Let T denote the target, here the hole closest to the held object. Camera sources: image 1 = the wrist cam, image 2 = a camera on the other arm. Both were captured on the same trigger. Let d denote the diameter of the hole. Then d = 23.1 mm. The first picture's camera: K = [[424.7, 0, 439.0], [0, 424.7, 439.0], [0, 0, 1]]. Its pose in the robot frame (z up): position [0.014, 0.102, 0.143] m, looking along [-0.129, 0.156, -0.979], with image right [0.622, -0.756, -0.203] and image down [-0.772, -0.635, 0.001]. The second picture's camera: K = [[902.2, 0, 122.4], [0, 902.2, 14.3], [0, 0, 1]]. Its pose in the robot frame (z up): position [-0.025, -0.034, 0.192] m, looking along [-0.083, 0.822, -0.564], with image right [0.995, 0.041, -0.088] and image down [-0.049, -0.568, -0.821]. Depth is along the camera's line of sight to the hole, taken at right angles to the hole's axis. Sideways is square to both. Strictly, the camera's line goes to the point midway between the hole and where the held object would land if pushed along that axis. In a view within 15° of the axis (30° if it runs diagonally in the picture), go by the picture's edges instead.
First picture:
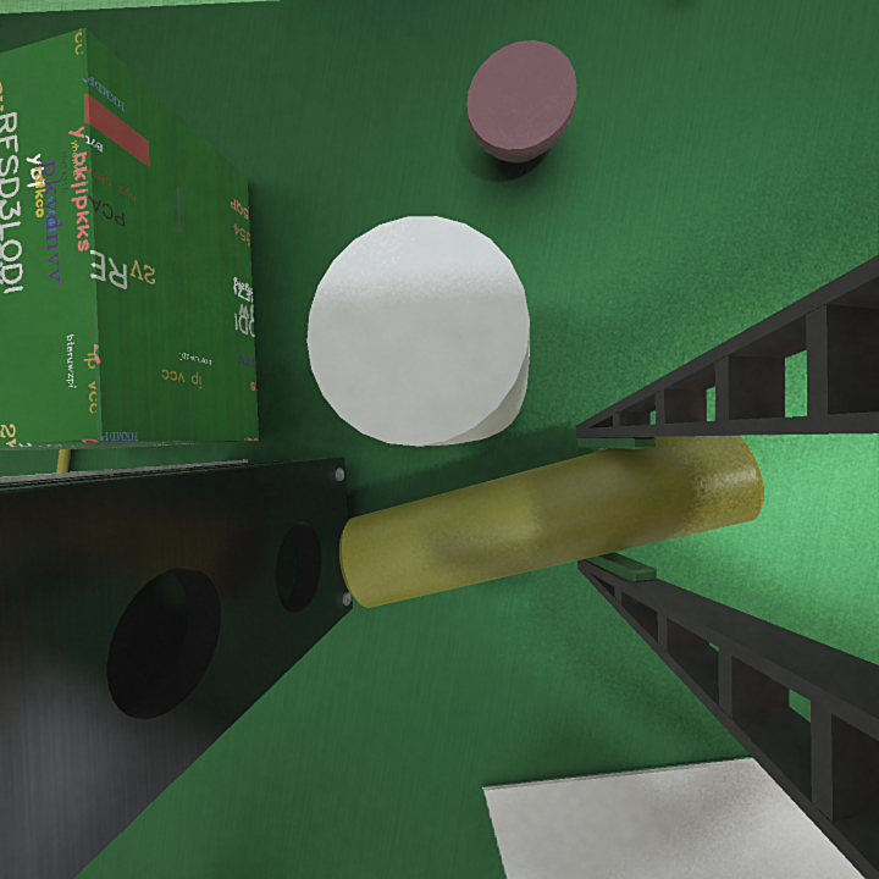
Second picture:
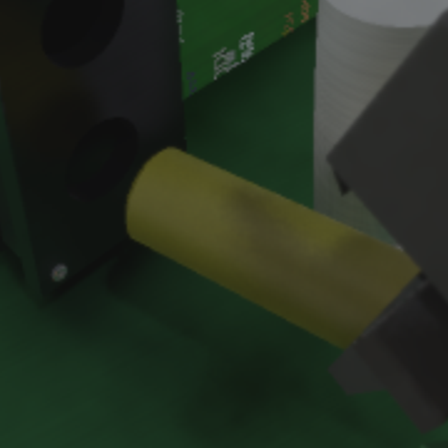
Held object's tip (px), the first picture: (358, 562)
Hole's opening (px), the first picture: (300, 566)
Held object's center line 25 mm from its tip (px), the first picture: (450, 539)
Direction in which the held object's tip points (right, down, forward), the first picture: [-0.94, 0.28, 0.18]
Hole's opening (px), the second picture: (102, 159)
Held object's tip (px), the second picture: (150, 191)
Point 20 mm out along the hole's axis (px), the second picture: (158, 202)
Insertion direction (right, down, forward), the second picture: [-0.65, -0.38, 0.66]
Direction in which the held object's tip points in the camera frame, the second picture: [-0.80, -0.30, 0.52]
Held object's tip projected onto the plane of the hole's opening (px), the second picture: (106, 157)
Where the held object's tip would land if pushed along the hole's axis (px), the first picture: (300, 562)
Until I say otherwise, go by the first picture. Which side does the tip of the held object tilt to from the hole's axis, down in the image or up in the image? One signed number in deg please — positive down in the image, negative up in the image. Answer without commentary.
12
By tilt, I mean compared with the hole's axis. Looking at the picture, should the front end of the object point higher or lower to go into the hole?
higher
